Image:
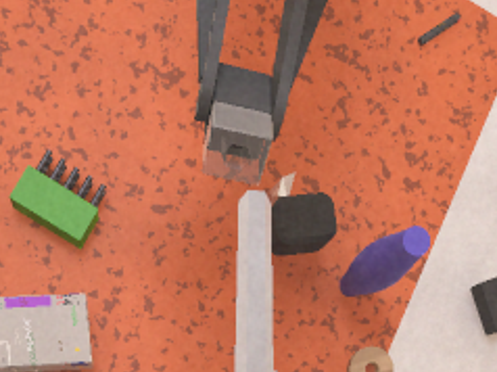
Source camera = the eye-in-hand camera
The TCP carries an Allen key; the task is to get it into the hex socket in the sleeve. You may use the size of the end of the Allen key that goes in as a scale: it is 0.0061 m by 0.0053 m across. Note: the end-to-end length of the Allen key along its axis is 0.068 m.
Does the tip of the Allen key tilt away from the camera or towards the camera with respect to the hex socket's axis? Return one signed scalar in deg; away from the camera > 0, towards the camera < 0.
0

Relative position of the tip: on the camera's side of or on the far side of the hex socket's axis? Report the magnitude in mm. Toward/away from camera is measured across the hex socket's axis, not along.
8.2 mm to the camera's side

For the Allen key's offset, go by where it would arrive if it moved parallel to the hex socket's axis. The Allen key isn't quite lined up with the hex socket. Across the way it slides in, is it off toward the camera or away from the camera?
toward

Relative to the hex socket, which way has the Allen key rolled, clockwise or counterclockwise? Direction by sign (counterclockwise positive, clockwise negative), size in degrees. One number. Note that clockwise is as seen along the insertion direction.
8

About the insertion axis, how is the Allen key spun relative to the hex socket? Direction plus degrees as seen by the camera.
CCW 8°
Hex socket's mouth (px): (236, 157)
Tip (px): (254, 201)
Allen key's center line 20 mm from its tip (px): (254, 278)
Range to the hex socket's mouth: 16.6 cm
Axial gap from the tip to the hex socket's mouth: 24.6 mm
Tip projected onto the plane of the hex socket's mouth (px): (255, 121)
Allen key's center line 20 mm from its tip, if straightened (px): (254, 278)
